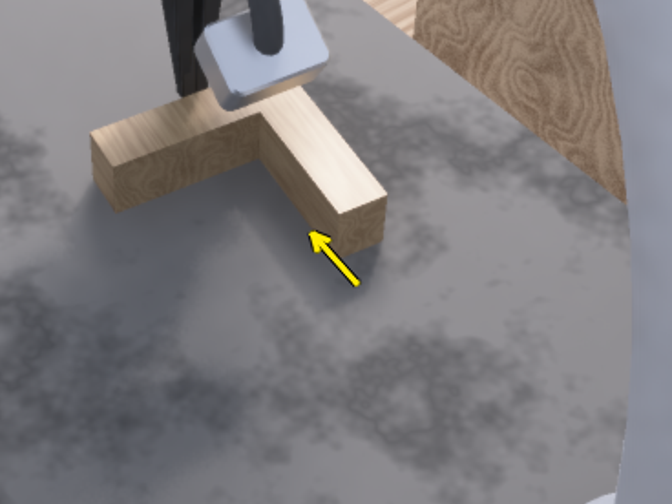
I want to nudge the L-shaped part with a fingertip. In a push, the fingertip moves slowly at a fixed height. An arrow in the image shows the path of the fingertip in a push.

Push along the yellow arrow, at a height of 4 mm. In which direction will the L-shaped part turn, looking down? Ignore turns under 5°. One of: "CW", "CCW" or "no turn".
no turn
